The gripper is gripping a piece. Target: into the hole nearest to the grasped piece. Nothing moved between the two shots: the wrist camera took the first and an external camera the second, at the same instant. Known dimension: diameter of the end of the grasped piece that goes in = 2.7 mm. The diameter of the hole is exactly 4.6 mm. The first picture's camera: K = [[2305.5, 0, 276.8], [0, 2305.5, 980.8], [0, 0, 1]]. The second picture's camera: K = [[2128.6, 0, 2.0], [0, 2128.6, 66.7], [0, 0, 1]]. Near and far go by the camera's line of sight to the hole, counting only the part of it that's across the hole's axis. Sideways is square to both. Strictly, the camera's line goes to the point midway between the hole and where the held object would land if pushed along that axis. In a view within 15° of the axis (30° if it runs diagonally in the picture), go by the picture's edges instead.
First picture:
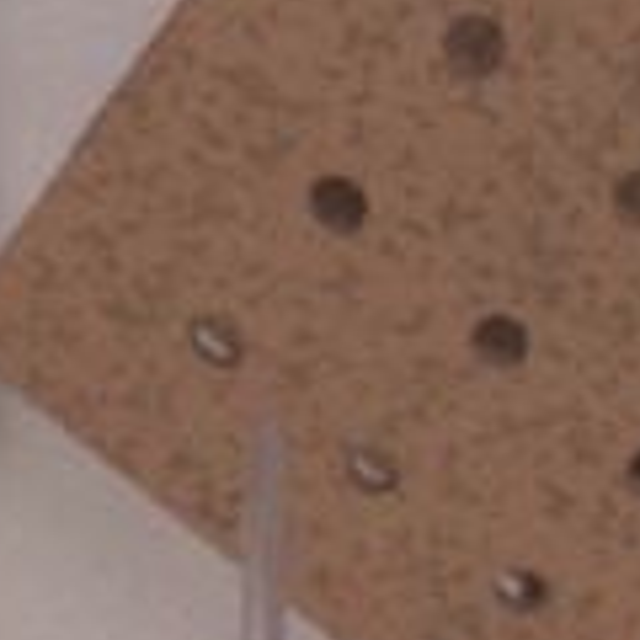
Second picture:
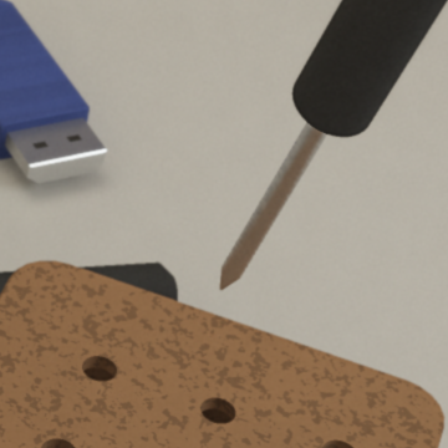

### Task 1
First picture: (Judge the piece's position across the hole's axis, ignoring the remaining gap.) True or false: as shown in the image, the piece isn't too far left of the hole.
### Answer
True

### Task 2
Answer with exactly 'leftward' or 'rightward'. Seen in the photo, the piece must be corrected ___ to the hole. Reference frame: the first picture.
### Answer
leftward

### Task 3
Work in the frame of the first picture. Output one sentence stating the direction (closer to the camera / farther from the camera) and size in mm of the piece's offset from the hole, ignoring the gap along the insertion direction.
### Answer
The piece is 3.7 mm farther from the camera.

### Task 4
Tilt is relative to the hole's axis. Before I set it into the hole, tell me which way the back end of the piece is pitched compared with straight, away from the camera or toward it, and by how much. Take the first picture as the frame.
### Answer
Toward the camera by 9°

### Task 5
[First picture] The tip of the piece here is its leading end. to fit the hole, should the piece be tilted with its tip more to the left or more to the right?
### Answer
right

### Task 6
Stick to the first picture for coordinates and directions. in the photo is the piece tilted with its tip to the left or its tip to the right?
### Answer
left
